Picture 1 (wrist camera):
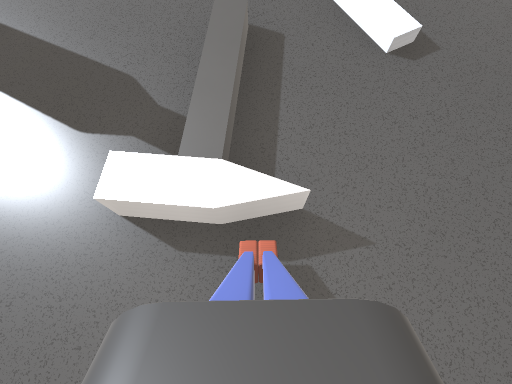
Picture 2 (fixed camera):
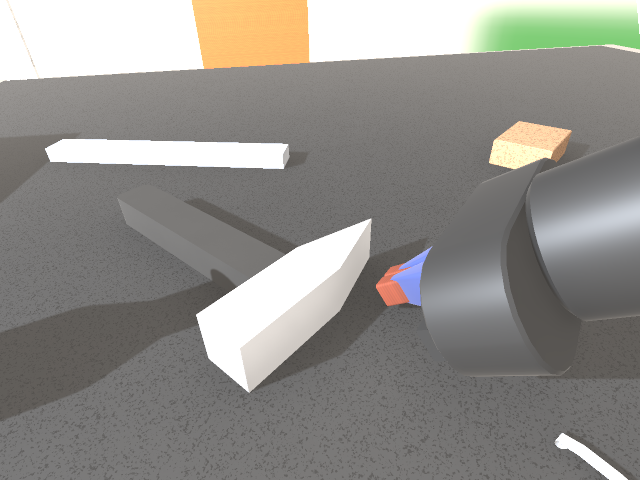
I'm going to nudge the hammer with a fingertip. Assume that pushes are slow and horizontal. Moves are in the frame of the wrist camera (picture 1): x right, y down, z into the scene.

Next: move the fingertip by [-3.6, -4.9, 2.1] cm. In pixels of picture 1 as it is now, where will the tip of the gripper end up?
[202, 166]

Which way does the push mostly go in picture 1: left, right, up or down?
up

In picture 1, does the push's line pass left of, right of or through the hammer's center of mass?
Right of it

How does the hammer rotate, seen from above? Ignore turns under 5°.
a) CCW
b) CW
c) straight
a

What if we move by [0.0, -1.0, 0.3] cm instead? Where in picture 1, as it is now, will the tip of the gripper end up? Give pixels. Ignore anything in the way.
[257, 231]

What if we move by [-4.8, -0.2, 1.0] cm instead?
[177, 243]
